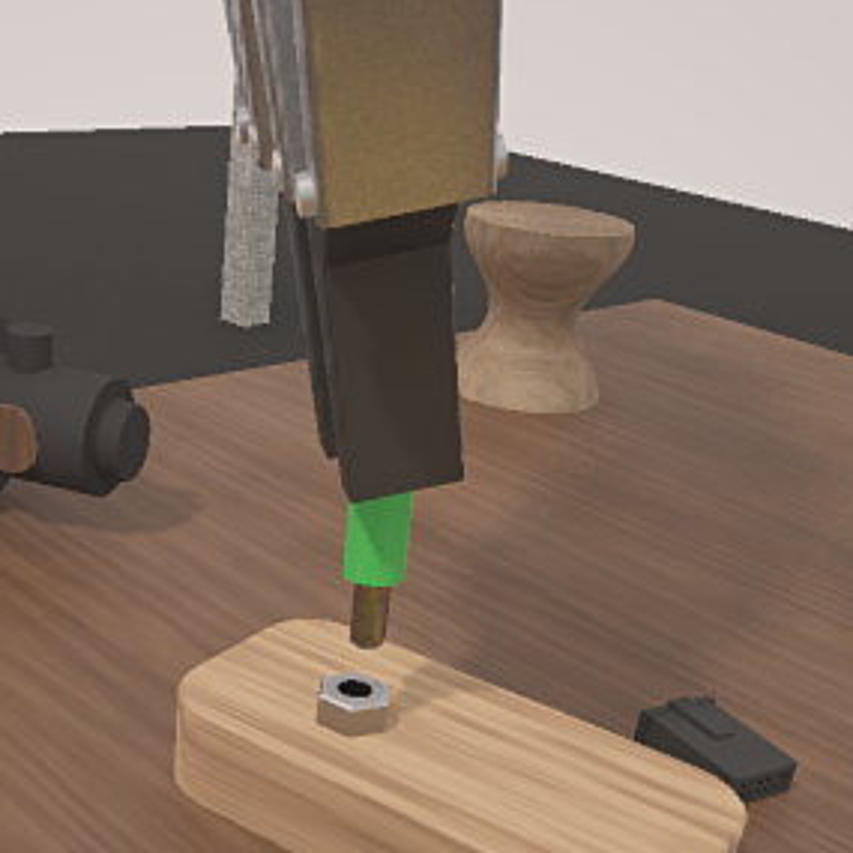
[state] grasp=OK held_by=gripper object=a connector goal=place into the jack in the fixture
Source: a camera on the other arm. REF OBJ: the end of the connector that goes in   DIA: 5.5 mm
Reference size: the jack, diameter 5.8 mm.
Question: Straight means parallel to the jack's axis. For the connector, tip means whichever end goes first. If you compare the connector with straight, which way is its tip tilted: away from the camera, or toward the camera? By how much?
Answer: Toward the camera, 6.7 degrees
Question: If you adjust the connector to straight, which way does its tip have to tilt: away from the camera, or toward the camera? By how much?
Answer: Away from the camera, 6.7 degrees
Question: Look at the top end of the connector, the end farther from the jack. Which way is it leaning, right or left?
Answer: Left
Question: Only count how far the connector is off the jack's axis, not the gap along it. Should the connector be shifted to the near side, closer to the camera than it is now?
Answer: No
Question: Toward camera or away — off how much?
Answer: 3 mm toward the camera.
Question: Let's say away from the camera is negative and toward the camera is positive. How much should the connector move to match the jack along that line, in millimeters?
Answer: -3 mm
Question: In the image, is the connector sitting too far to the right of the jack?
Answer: Yes
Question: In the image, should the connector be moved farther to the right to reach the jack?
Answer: No
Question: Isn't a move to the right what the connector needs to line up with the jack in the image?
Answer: No
